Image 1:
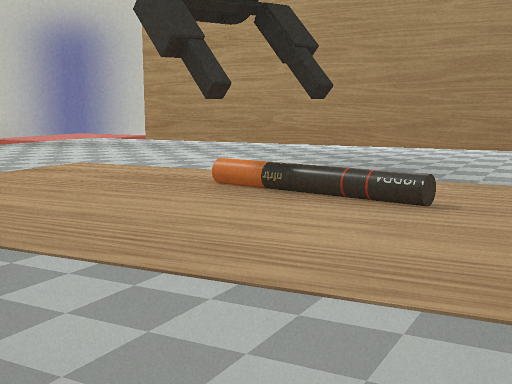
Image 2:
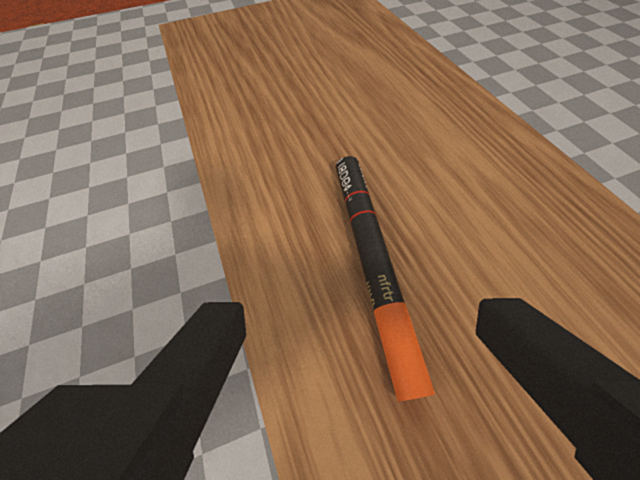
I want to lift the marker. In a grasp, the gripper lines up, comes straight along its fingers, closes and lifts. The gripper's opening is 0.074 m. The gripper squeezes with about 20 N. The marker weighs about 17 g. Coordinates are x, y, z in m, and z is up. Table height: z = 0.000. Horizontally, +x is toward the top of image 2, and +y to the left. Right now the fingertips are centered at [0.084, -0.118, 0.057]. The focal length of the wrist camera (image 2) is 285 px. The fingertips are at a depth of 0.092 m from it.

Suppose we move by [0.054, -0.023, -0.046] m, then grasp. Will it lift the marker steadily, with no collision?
Yes.

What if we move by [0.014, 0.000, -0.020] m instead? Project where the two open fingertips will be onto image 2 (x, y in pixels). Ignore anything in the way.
[262, 298] and [444, 295]

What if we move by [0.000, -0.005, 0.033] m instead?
[229, 281] and [564, 275]
